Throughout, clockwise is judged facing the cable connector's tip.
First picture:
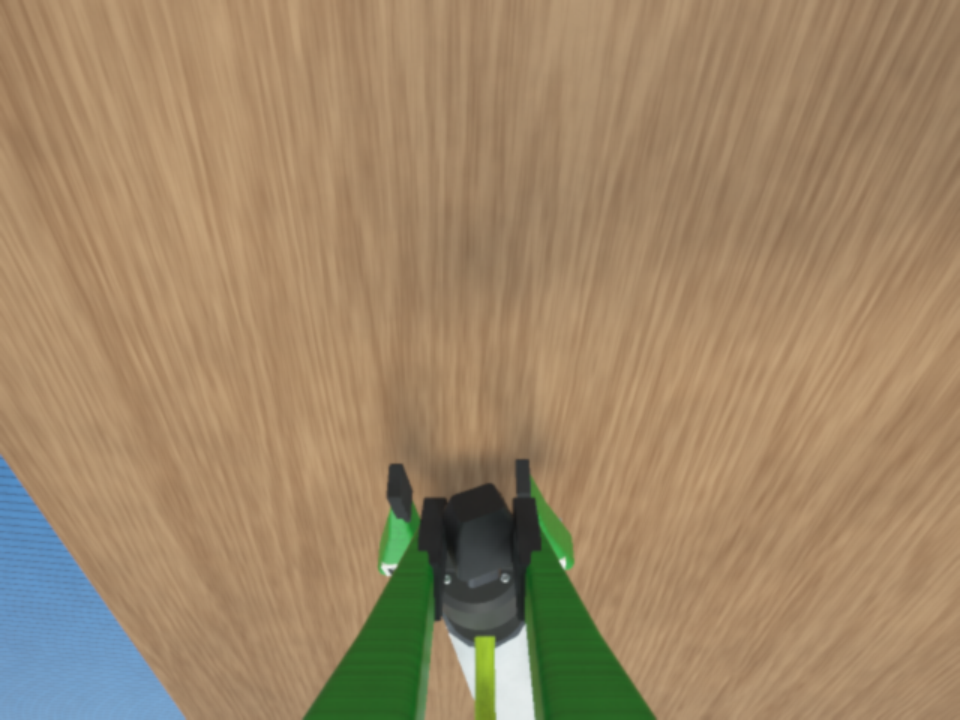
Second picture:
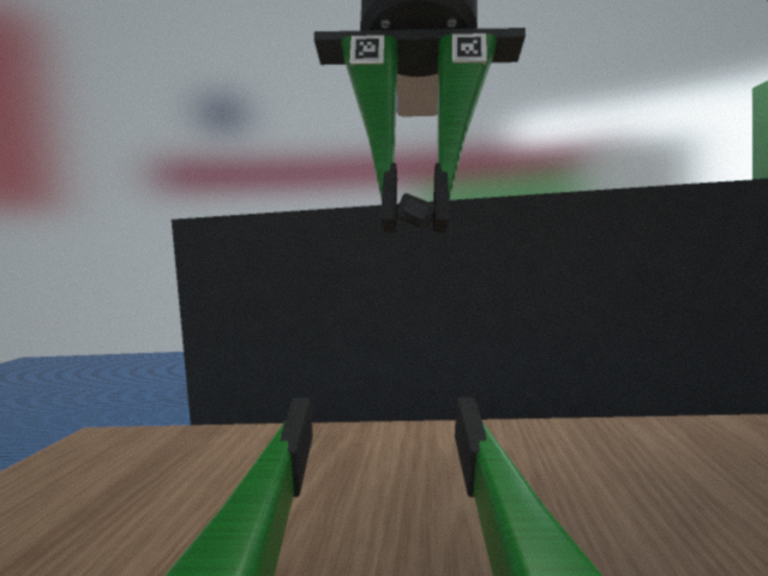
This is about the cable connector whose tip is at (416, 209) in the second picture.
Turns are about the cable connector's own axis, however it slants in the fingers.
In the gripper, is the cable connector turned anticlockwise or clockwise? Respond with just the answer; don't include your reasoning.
Clockwise
